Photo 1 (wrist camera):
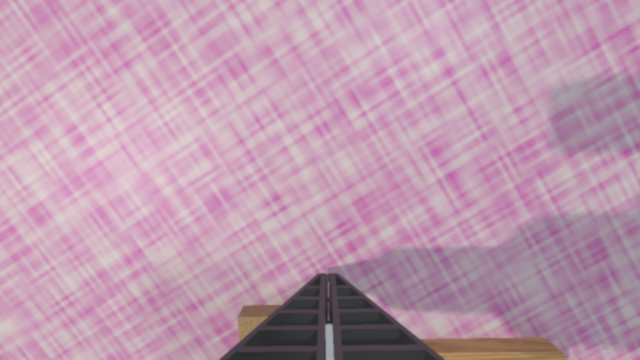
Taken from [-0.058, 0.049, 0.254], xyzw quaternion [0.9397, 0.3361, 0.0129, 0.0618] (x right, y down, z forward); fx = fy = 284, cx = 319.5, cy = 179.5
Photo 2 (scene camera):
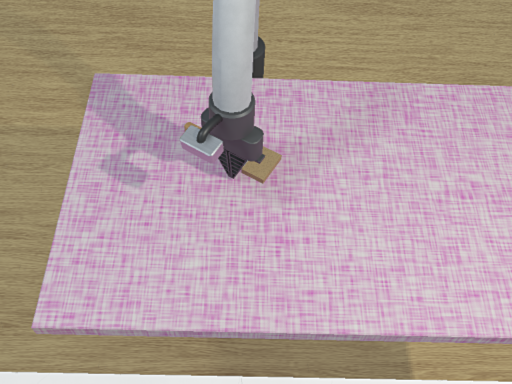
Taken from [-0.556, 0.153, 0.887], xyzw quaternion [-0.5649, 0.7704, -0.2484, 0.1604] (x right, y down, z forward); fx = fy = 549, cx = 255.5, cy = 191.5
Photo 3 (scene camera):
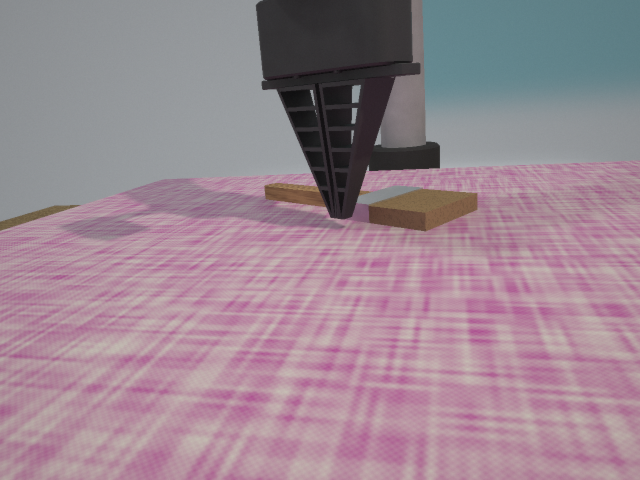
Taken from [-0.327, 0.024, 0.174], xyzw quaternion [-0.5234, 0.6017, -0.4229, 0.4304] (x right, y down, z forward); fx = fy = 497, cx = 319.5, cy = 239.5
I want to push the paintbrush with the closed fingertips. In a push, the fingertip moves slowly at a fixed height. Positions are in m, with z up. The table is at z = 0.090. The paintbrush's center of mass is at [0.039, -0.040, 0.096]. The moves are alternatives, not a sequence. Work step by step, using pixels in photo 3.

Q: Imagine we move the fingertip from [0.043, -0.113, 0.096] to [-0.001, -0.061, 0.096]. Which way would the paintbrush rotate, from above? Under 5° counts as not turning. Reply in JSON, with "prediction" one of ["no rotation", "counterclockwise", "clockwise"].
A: Center of mass: [372, 201]
Path: [464, 193] to [413, 211]
Looking along the push, its line passes 0.044 m left of the center of mass.
Pushing on the left turns it clockwise.
Answer: {"prediction": "clockwise"}

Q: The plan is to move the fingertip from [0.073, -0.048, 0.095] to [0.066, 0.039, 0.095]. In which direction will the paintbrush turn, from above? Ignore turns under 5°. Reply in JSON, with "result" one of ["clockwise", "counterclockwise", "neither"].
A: Center of mass: [372, 201]
Path: [375, 194] to [269, 205]
Looking along the push, its line passes 0.033 m right of the center of mass.
Pushing on the right turns it counterclockwise.
Answer: {"result": "counterclockwise"}
